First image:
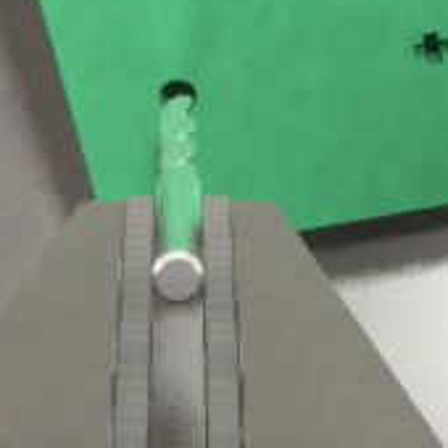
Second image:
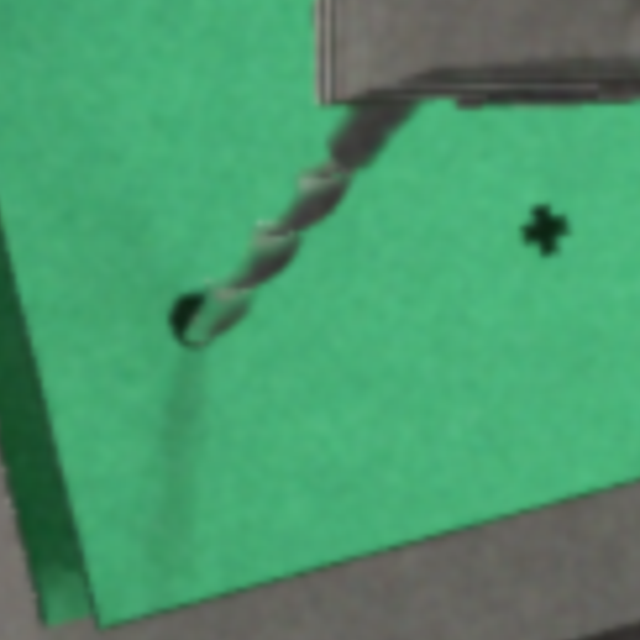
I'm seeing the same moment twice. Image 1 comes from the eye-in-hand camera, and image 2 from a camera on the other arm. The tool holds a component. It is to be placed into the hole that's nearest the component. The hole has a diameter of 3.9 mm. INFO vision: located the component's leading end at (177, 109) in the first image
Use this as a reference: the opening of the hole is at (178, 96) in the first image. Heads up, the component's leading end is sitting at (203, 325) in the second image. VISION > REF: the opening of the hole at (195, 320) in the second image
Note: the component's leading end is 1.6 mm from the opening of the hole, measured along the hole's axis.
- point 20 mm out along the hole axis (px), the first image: (172, 218)
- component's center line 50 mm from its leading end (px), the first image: (177, 271)
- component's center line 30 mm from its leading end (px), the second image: (360, 135)
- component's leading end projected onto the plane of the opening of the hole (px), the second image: (196, 326)
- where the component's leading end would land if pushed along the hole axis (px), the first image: (178, 100)
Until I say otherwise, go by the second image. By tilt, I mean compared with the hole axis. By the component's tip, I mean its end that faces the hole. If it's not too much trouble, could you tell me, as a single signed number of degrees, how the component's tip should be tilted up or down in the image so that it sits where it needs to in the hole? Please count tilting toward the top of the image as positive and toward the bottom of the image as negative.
+20°
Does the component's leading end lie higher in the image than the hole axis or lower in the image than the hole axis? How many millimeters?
lower, 0.5 mm
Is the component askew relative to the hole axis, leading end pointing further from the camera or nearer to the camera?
nearer
